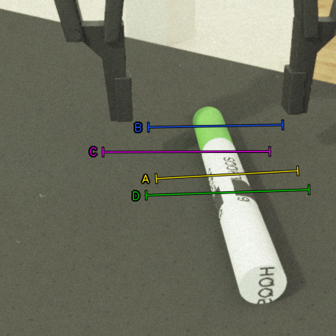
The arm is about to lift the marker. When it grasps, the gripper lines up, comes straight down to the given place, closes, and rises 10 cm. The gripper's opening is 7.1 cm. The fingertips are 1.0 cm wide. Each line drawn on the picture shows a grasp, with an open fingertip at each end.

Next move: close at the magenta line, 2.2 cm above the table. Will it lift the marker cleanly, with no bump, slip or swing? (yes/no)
no
